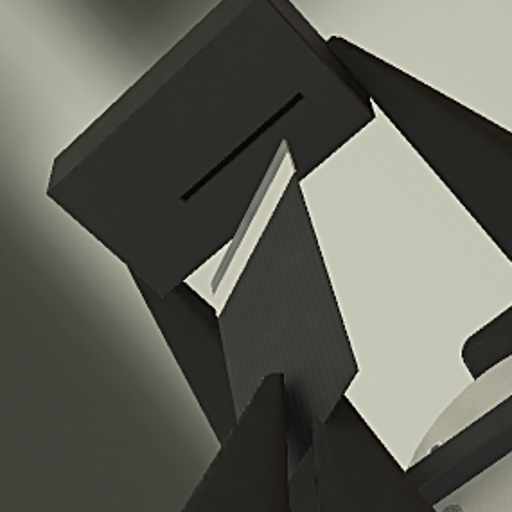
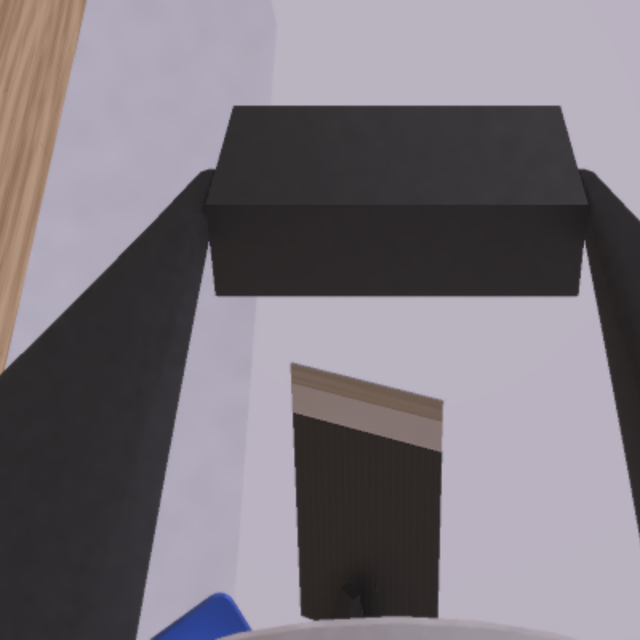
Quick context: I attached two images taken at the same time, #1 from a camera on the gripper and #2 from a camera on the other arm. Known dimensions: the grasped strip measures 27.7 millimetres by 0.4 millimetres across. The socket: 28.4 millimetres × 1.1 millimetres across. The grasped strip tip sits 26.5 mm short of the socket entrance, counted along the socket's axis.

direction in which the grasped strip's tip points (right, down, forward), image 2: [0.00, -0.92, -0.39]
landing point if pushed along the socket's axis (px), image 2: (362, 250)
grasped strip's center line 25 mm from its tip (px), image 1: (269, 305)
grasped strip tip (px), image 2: (365, 381)
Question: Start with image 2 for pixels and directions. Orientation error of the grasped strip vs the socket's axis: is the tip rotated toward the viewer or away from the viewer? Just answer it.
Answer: away
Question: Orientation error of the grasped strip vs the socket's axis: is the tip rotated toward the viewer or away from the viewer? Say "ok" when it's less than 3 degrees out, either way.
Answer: away
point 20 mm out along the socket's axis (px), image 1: (245, 197)
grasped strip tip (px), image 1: (246, 213)
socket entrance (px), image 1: (241, 148)
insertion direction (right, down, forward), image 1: [-0.05, -0.56, 0.82]
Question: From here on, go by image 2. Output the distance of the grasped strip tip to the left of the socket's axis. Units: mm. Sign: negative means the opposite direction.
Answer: 0
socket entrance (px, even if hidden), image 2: (363, 250)
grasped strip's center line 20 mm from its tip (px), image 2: (365, 478)
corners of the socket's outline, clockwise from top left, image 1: (181, 197), (299, 93), (303, 98), (186, 201)
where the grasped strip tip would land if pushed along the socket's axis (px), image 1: (241, 147)
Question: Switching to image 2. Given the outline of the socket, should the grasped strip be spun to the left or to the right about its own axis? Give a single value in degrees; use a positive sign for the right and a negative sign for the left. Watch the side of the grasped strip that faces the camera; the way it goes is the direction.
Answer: 23
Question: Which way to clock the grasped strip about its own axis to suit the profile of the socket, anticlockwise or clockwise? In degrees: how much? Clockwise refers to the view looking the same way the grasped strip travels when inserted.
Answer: 23 degrees clockwise
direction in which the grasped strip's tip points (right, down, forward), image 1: [-0.14, -0.63, 0.76]
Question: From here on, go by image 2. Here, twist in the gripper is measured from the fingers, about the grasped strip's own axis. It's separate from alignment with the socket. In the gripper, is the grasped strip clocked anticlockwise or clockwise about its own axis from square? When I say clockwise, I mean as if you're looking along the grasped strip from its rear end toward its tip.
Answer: clockwise
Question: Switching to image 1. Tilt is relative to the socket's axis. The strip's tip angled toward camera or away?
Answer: toward
